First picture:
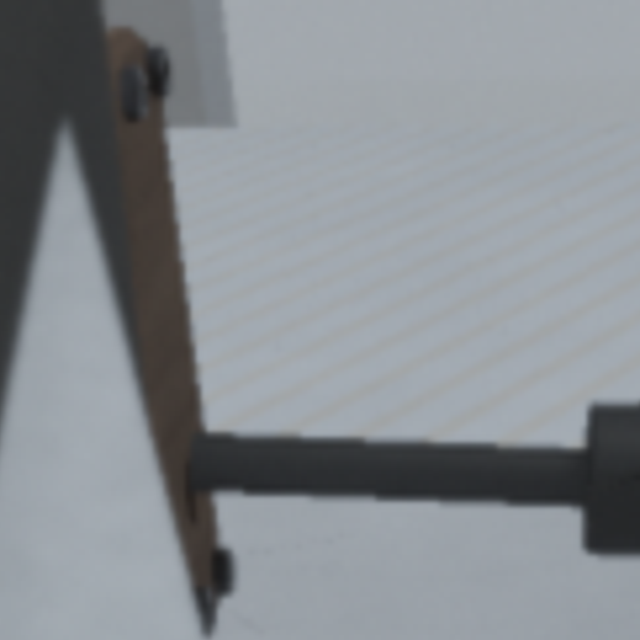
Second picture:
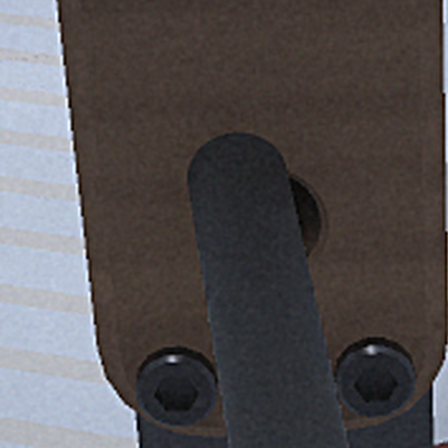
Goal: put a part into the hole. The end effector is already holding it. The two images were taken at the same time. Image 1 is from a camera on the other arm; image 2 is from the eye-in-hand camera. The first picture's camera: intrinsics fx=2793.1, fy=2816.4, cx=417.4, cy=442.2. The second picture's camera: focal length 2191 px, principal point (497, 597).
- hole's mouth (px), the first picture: (193, 492)
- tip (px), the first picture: (192, 462)
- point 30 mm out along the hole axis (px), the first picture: (460, 473)
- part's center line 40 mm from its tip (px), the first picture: (554, 476)
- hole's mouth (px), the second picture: (266, 226)
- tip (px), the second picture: (237, 176)
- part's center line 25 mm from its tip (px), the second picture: (278, 394)
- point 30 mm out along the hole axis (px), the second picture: (269, 438)
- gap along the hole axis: 0.07 cm
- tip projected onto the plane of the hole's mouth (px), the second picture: (237, 172)
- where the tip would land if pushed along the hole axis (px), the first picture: (186, 462)

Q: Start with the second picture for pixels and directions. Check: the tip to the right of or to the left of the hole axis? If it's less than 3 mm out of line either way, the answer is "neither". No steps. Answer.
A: neither

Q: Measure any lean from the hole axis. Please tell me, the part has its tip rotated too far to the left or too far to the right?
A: Too far to the left.

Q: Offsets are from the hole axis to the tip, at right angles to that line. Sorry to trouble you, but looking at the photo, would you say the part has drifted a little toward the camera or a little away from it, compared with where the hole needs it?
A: toward

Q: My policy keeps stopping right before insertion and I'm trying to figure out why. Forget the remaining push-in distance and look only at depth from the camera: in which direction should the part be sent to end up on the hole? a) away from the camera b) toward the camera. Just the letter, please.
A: a

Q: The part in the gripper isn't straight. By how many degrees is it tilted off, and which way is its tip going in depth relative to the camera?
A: 8°, tip toward the camera

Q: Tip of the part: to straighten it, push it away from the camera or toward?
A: Away

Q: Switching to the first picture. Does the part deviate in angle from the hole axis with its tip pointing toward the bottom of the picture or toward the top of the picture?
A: up

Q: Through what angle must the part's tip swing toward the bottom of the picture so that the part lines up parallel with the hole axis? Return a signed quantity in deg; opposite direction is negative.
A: +6
